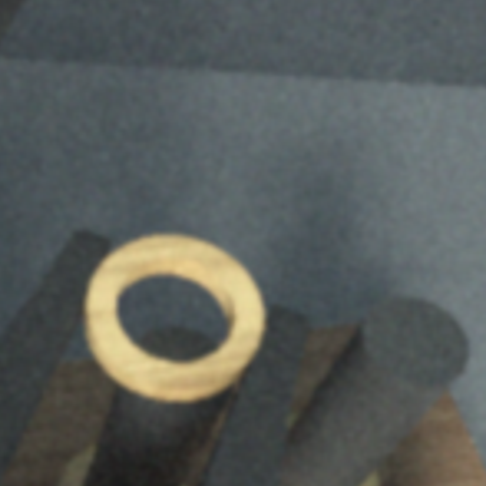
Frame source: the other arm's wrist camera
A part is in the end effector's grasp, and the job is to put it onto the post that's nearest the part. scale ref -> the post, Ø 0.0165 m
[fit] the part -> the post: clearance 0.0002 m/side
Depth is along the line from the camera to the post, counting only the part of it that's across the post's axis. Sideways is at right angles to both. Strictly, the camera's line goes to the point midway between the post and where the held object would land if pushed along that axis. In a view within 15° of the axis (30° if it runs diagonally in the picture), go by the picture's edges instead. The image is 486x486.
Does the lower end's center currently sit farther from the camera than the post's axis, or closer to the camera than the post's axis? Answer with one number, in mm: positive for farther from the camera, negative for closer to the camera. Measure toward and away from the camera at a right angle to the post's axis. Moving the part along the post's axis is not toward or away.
0.5

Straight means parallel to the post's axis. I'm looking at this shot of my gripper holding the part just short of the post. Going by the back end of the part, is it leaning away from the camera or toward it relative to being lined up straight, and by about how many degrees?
Toward the camera, 5°

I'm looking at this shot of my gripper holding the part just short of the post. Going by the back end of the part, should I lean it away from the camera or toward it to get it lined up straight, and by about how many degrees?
Away from the camera, 5°

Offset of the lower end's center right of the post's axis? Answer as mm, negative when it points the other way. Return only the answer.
-4.2

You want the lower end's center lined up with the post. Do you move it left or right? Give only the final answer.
Right
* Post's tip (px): (180, 371)
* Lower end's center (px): (169, 323)
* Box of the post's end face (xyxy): [126, 326, 235, 420]
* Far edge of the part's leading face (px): (198, 257)
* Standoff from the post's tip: 9.9 mm
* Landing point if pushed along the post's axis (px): (155, 358)
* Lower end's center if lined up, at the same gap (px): (196, 337)
